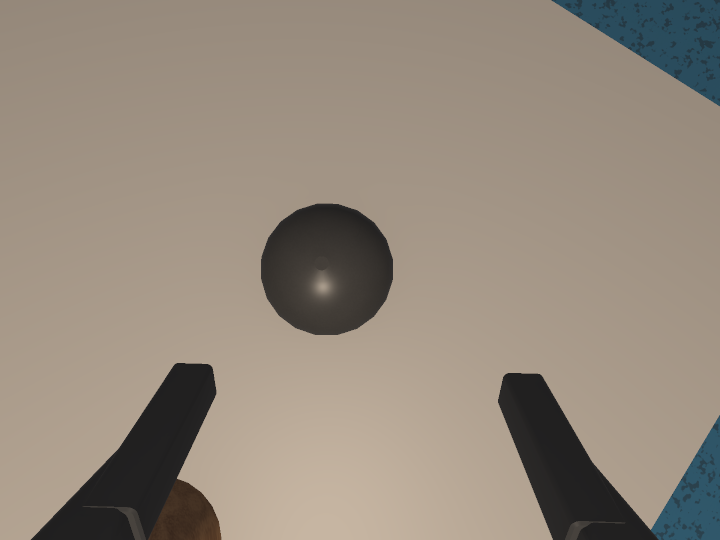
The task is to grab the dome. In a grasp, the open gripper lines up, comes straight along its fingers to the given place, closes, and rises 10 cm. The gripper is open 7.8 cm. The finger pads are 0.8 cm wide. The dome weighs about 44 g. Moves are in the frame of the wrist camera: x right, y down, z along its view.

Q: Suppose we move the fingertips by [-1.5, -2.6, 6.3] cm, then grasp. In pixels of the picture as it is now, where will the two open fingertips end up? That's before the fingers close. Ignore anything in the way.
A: [232, 280] and [415, 285]

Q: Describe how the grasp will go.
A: It slips out as the fingers close.

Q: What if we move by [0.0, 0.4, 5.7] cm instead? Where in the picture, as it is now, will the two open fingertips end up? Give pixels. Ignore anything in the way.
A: [263, 352] and [453, 358]

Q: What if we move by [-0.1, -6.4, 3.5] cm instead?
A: [246, 175] and [462, 181]
